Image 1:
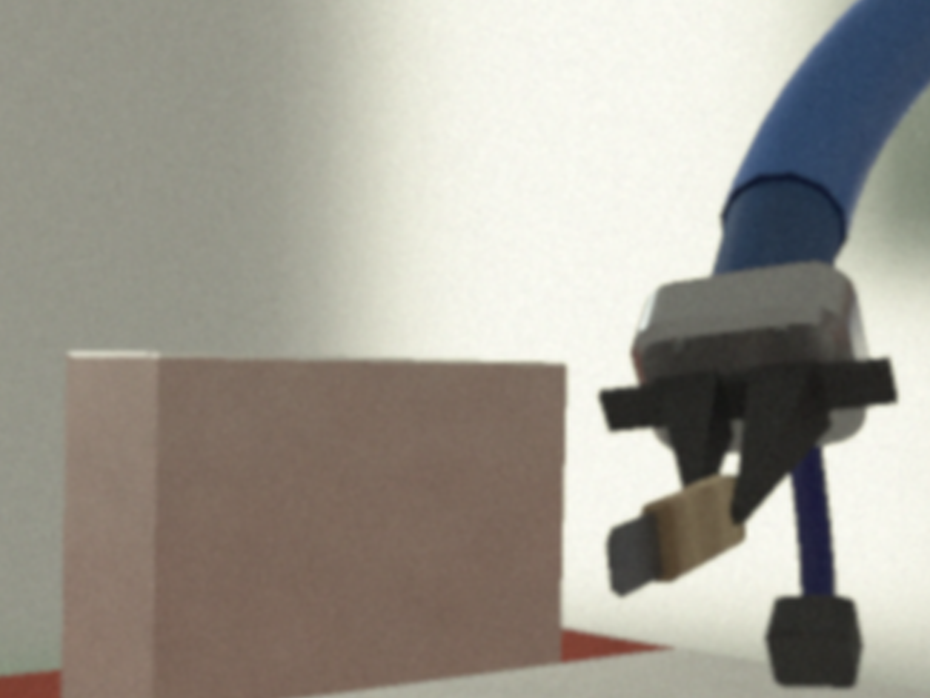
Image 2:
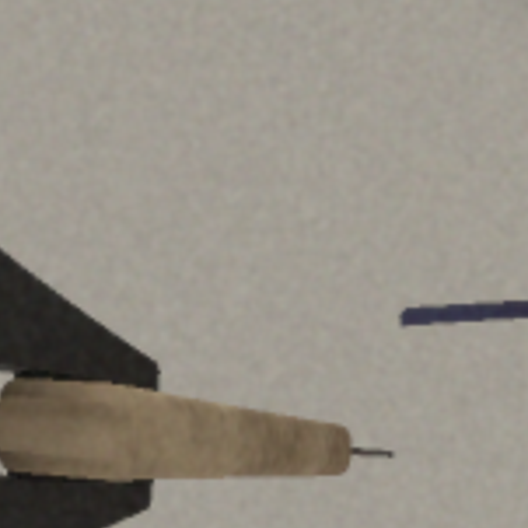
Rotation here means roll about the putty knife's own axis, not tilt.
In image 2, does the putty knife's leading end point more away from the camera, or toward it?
Away
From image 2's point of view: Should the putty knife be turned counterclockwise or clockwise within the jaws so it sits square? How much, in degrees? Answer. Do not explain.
0°
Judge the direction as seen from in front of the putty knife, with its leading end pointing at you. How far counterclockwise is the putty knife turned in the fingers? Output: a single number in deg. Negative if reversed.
0
